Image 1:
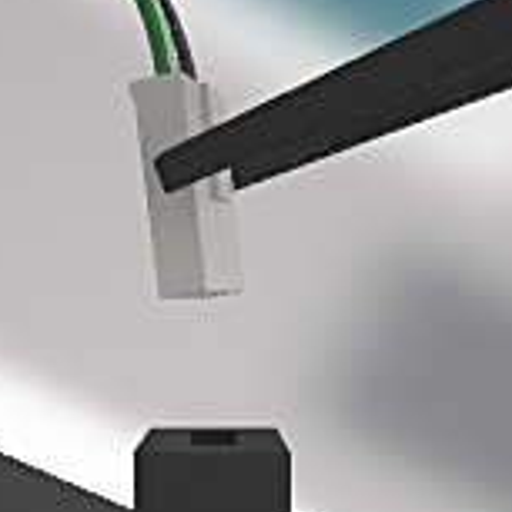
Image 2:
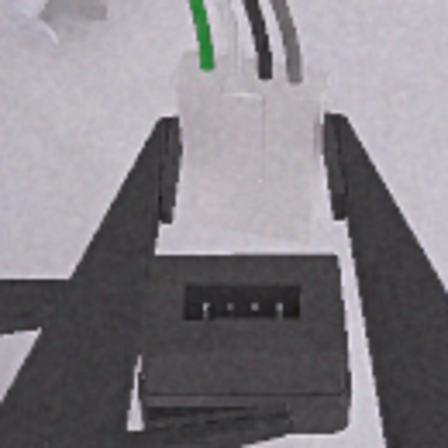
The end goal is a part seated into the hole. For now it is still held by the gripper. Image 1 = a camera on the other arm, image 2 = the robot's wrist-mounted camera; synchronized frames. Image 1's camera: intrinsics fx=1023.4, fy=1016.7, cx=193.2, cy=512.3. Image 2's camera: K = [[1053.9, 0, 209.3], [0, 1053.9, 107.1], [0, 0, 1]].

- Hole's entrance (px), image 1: [212, 438]
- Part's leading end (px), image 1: [204, 295]
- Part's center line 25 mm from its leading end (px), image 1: [182, 113]
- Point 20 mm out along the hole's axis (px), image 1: [211, 297]
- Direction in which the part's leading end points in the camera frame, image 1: [0.12, 0.98, 0.17]
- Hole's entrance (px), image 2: [242, 301]
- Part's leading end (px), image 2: [252, 219]
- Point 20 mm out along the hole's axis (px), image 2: [239, 226]
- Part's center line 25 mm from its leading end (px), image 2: [251, 90]
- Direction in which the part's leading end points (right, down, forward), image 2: [0.03, 0.79, 0.61]
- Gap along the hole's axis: 2.02 cm
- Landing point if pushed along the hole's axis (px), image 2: [254, 296]
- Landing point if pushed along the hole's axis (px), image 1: [204, 436]
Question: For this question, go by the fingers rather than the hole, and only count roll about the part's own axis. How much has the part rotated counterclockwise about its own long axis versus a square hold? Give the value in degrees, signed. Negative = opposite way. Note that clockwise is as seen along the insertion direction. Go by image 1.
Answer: -16
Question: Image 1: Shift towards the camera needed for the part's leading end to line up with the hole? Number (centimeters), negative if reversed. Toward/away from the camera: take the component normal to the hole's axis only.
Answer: 0.20
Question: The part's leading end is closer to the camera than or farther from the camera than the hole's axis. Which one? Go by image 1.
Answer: Farther
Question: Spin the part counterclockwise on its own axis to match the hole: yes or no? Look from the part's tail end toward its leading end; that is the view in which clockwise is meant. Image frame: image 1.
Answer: Yes
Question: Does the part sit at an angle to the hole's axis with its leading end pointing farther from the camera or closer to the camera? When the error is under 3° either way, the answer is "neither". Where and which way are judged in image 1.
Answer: neither
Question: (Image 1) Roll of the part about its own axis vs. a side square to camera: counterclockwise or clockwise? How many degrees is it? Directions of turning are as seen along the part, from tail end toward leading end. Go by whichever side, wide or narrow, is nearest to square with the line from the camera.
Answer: Clockwise, 17°
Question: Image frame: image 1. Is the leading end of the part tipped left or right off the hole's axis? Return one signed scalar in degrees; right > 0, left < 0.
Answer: 7
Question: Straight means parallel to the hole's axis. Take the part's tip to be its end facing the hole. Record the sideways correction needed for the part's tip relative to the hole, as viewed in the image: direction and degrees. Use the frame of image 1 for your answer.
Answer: Left, 7°
